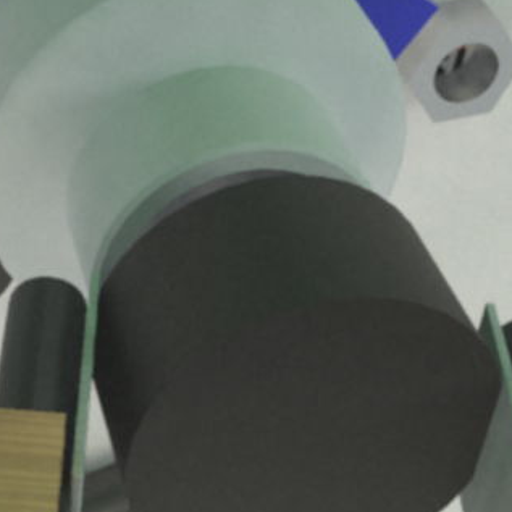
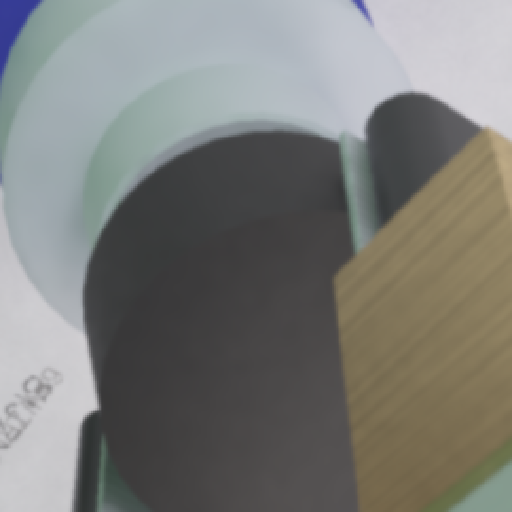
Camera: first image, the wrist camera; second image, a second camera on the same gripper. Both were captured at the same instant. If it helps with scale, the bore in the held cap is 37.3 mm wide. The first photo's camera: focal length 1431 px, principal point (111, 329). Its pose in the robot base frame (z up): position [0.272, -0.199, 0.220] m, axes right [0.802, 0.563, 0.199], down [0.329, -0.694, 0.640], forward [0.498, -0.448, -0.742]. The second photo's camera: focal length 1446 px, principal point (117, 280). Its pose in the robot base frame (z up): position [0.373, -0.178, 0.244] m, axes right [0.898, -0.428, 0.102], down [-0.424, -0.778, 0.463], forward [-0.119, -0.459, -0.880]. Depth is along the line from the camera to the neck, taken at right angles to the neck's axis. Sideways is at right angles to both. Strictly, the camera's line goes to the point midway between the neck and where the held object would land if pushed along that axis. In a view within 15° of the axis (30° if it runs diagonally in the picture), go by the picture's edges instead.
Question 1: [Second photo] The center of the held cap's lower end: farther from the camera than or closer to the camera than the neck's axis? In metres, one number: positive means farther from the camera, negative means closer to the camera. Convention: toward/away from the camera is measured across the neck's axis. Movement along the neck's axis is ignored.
0.0002

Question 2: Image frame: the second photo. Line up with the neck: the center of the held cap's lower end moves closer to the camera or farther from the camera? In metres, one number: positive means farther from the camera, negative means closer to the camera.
-0.0002
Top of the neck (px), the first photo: (242, 273)
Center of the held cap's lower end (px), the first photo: (259, 321)
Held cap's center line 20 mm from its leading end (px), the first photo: (313, 443)
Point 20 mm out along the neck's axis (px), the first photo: (291, 386)
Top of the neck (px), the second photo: (246, 257)
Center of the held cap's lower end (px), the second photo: (258, 294)
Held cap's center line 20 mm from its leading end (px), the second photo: (294, 386)
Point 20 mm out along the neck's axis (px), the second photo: (279, 340)
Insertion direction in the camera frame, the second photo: [-0.10, -0.46, 0.88]
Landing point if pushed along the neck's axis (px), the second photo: (244, 259)
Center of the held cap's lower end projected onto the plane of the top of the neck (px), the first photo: (239, 274)
